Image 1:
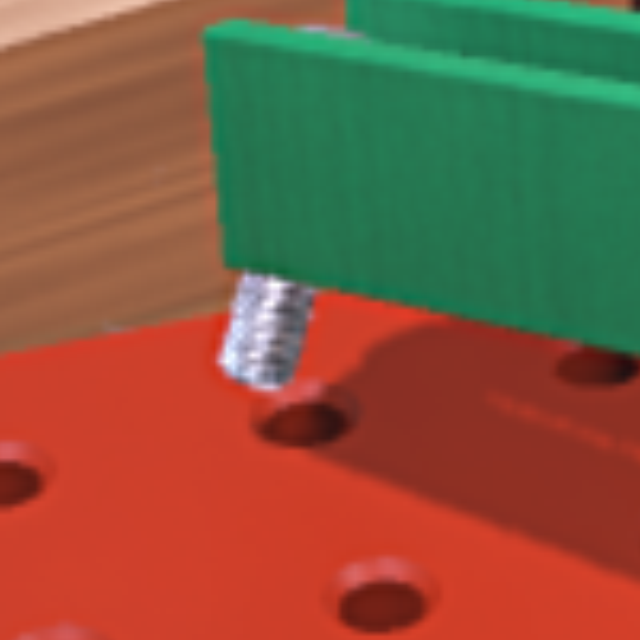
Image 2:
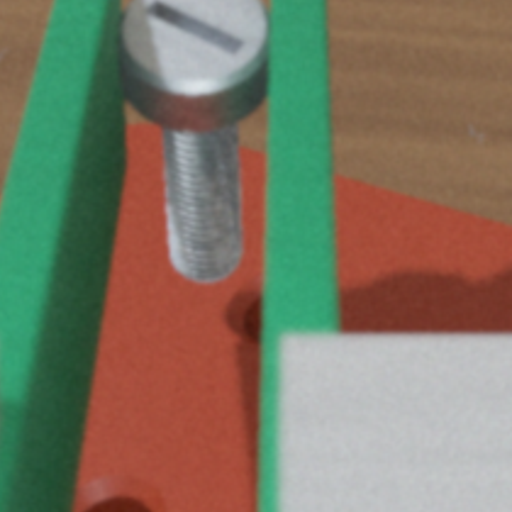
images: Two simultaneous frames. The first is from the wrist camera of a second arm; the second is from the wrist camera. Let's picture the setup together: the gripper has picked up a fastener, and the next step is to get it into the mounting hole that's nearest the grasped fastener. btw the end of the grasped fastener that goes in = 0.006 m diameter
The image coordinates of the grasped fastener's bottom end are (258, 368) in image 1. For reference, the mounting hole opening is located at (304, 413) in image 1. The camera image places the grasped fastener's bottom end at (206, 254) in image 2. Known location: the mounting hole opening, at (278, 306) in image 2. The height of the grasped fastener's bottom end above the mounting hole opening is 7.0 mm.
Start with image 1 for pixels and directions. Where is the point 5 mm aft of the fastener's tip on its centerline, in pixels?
(271, 315)
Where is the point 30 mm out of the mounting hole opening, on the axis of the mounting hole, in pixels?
(281, 89)
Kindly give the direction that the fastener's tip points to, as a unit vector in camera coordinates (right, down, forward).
[-0.28, 0.84, 0.47]
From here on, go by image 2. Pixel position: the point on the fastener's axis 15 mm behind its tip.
(200, 140)
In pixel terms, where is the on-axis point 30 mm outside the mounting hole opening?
(202, 26)
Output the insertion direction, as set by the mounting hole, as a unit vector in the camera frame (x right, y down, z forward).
[0.19, 0.80, 0.57]
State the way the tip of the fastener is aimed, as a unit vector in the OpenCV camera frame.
[0.00, 0.69, 0.72]
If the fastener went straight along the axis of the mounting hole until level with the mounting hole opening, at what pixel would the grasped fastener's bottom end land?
(224, 314)
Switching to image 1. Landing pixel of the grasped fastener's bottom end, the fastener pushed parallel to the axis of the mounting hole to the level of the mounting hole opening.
(263, 441)
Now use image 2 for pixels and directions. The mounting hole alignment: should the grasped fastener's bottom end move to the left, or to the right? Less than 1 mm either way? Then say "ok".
Right
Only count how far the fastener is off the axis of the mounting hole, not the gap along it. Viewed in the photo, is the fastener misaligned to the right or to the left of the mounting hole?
Left
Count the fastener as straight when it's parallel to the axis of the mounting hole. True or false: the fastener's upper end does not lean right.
false
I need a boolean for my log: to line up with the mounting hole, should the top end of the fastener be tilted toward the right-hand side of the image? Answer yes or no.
no
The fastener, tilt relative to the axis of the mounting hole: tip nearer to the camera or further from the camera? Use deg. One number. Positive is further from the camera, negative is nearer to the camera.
+13
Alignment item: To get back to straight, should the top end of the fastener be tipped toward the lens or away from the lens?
The top end should be tipped 13° away from the lens.
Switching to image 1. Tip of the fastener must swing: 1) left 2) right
2
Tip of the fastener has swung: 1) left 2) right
1
